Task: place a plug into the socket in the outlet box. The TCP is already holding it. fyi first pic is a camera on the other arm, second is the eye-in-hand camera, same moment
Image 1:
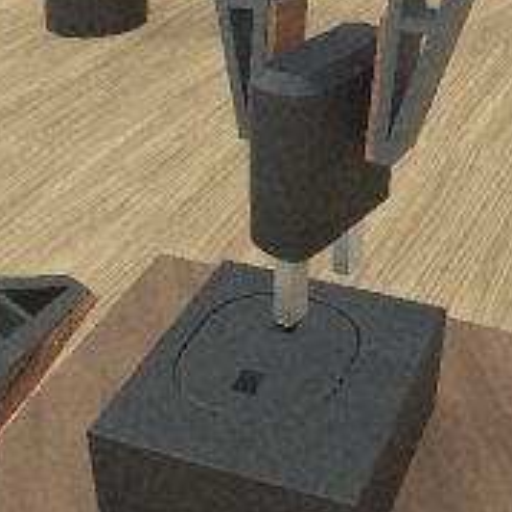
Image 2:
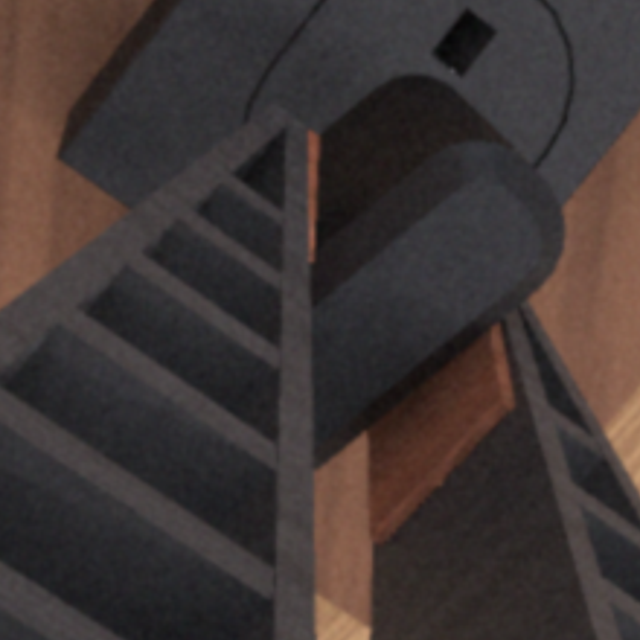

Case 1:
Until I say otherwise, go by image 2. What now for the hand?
Turn the plug 13° anticlockwise, as seen from its back end. Shift the plug 13 mm to the right and 5 mm toward the top of the picture. Then push it straight in.
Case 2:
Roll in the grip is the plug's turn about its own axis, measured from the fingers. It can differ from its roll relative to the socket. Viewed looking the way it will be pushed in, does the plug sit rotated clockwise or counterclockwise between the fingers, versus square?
clockwise
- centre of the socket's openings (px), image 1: [269, 351]
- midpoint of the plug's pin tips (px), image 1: [319, 293]
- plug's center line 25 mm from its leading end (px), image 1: [323, 188]
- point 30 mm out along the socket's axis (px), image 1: [269, 225]
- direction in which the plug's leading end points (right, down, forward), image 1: [-0.03, 0.75, 0.66]
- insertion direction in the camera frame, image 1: [-0.04, 0.76, 0.65]
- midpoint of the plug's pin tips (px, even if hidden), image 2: [314, 172]
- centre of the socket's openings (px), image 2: [408, 112]
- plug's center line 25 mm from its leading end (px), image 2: [338, 229]
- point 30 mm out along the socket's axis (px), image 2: [451, 172]
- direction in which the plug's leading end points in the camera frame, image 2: [-0.12, -0.18, 0.98]
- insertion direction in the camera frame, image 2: [-0.11, -0.19, 0.97]
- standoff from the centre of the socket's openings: 9 mm
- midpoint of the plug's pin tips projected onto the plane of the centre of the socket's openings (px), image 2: [307, 154]
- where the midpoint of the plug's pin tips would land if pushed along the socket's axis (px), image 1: [318, 327]
